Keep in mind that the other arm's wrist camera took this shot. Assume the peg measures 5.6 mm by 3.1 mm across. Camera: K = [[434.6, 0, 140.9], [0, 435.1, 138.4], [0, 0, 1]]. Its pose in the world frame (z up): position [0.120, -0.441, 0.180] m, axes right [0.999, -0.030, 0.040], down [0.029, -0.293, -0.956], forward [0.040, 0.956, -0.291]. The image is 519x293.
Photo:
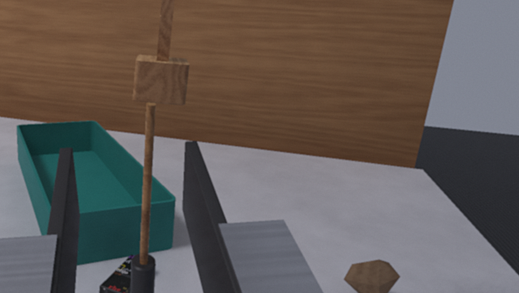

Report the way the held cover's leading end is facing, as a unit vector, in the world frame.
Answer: [-0.04, -0.01, -1.00]
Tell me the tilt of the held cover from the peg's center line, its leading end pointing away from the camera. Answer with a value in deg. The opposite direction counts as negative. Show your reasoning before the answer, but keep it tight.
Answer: If it were straight, the held cover would be seen about 79° from end-on
It's seen about 79° from end-on
Its top leans 79 - 79 = 0°
=> 0
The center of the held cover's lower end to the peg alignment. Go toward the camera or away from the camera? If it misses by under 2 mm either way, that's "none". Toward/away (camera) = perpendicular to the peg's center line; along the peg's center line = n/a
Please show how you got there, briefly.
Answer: Leading end at [158, 97], peg at [151, 103]
Gap along the axis ≈ 7.5 mm
Pushed straight on, it lands at [157, 122]
Its miss has a component of 18.5 px toward the camera
Scale that way ≈ 0.72 px/mm
Offset = 18.5 / 0.72 = 25.7 mm
=> away
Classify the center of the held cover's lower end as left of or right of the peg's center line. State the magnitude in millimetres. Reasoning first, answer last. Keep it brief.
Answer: Leading end at [158, 97], peg at [151, 103]
Gap along the axis ≈ 7.5 mm
Pushed straight on, it lands at [157, 122]
Its miss has a component of 7.5 px right
Scale that way ≈ 3.1 px/mm
Offset = 7.5 / 3.1 = 2.4 mm
=> right, 2.4 mm
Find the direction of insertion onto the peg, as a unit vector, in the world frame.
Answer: [0.00, 0.00, -1.00]
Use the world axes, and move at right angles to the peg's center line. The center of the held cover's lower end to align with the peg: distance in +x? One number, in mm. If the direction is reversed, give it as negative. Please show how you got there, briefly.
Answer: Move right ≈ -2.4 mm, along [1.00, -0.07, 0.00]
Move away from the camera ≈ 25.6 mm, along [0.07, 1.00, 0.00]
x: -2.4 × 1.0 + 25.6 × 0.07 = -0.6 mm
=> -0.6
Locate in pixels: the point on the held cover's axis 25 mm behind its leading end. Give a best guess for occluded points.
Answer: [167, 7]
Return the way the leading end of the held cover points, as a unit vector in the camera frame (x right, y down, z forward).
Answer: [-0.08, 0.96, 0.28]
